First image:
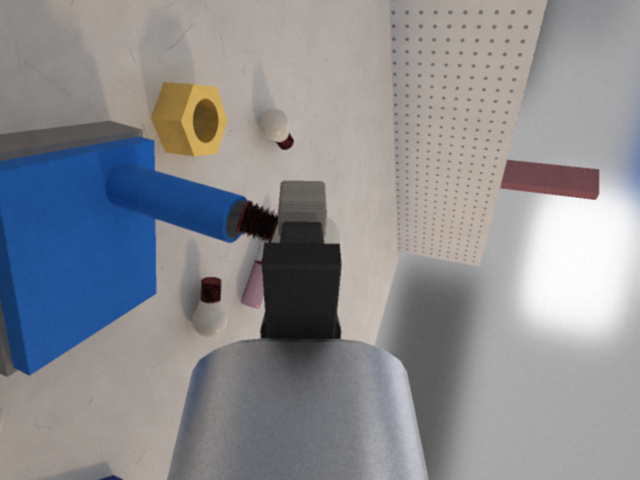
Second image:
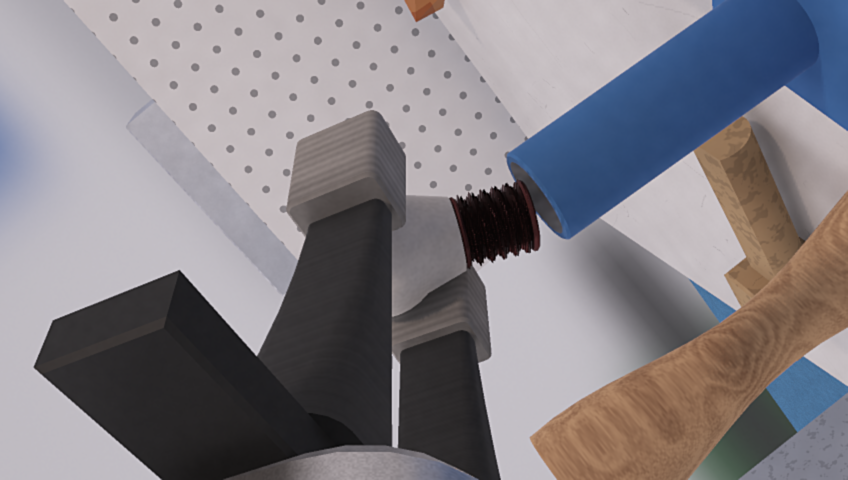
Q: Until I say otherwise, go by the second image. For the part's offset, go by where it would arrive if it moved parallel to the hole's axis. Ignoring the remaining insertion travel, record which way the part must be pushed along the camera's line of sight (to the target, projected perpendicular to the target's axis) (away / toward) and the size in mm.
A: Toward, 1 mm
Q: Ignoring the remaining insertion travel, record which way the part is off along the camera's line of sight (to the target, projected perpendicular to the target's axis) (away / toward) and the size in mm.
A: Away, 1 mm
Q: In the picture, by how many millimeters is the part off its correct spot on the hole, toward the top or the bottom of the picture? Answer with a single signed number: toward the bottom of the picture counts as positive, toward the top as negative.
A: +2 mm
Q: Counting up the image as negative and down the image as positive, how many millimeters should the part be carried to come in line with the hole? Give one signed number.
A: -2 mm
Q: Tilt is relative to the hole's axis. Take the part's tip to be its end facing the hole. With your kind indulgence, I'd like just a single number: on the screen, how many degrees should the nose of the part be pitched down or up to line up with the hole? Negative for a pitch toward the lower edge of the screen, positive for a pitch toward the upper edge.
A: +21°
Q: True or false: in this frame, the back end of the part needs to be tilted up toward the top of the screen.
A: False
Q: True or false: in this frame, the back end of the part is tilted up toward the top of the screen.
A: True
